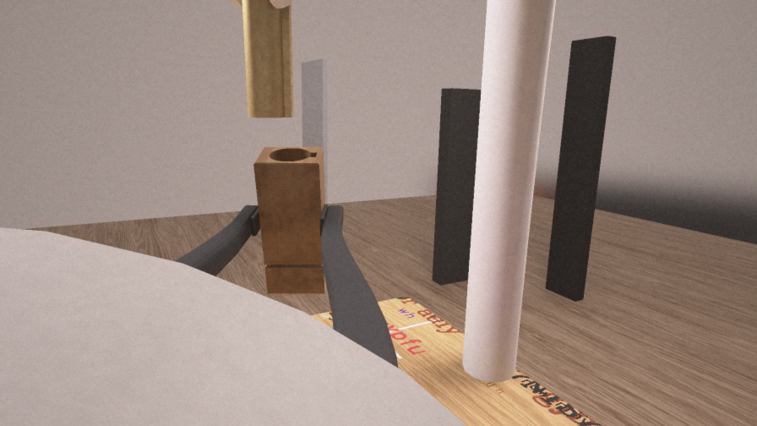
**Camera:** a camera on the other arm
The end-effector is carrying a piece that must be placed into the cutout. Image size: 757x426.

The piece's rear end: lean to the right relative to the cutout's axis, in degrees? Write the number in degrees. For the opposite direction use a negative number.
+2.6
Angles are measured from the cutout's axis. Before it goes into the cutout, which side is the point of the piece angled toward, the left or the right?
It's angled toward the left.
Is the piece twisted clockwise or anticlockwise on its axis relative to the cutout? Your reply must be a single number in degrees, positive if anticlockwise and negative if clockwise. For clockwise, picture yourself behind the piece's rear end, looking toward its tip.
-3.8
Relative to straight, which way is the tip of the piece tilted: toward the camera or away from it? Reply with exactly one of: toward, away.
toward
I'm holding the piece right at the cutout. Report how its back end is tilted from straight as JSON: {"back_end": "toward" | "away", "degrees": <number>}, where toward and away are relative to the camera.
{"back_end": "away", "degrees": 10.5}
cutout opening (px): (290, 154)
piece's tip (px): (267, 116)
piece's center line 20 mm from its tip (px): (264, 45)
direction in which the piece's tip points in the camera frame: [-0.02, 0.96, 0.26]
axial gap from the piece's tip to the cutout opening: 12.5 mm
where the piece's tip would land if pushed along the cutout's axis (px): (271, 156)
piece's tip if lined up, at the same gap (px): (287, 115)
